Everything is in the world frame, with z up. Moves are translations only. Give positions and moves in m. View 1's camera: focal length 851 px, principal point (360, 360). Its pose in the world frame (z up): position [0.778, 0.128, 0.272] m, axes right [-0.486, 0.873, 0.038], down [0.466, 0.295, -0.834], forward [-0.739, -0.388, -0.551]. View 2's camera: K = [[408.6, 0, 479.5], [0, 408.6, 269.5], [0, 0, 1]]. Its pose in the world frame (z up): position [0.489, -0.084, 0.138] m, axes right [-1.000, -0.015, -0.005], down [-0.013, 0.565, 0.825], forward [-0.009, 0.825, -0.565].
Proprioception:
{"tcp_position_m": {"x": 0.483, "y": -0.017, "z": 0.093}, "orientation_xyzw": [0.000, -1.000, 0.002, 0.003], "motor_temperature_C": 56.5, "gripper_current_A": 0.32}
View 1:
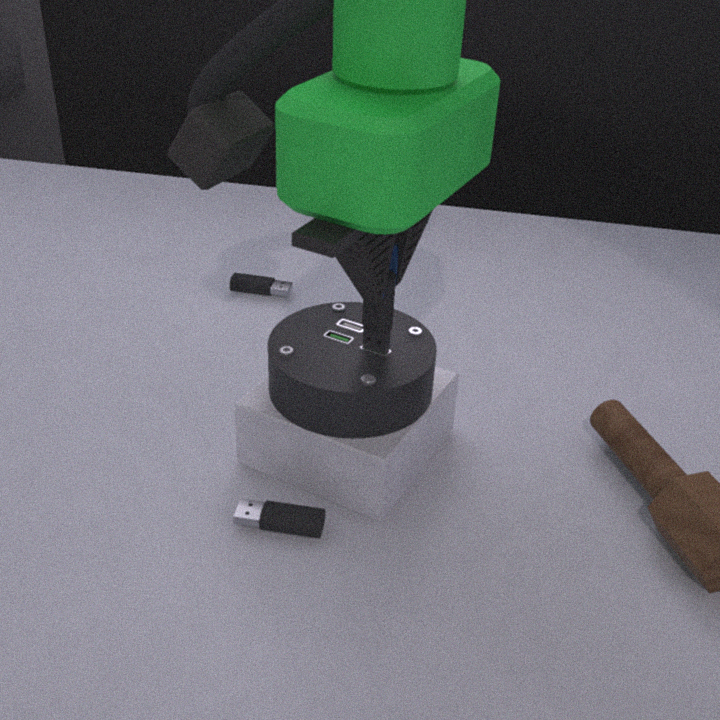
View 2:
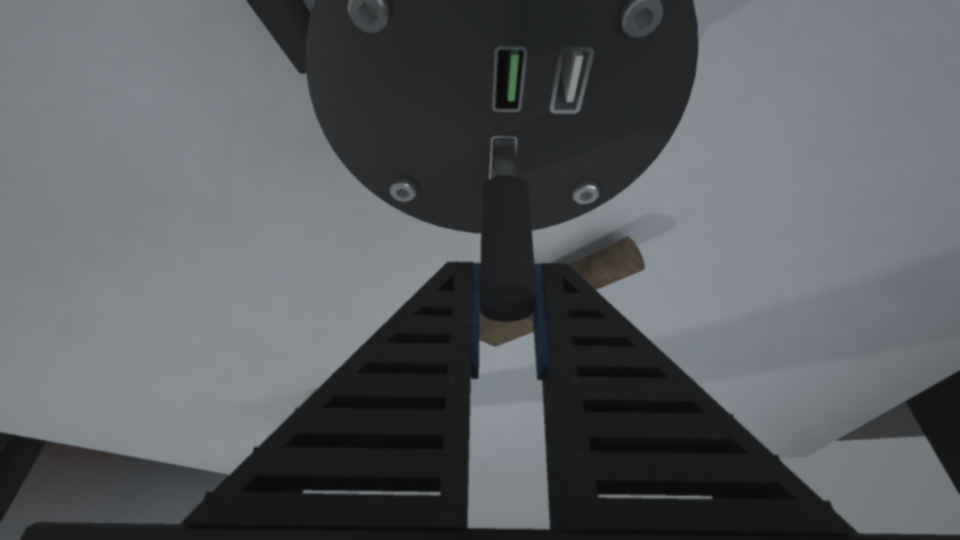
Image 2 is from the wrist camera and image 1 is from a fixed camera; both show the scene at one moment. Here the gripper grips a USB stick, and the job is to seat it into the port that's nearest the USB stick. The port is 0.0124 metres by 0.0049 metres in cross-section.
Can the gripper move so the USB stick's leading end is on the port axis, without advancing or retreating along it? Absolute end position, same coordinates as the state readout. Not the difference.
{"x": 0.483, "y": -0.017, "z": 0.093}

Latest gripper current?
0.32 A
